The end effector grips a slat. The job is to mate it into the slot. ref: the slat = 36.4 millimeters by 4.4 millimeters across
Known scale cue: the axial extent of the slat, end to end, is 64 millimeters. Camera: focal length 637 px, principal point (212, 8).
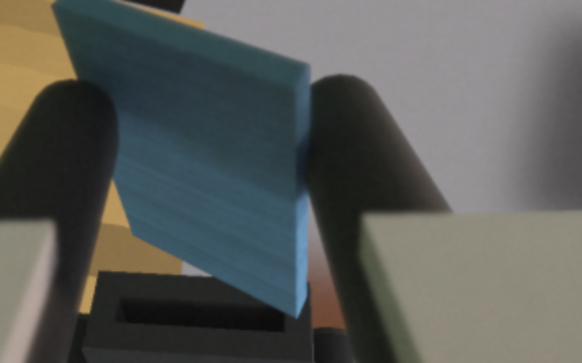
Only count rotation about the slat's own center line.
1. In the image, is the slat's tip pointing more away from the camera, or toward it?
Away

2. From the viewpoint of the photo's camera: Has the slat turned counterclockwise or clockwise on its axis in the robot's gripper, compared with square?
Clockwise

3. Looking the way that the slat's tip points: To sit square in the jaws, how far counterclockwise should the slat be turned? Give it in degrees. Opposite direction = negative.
30

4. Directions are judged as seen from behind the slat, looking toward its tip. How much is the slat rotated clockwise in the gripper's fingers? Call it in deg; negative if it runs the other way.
30
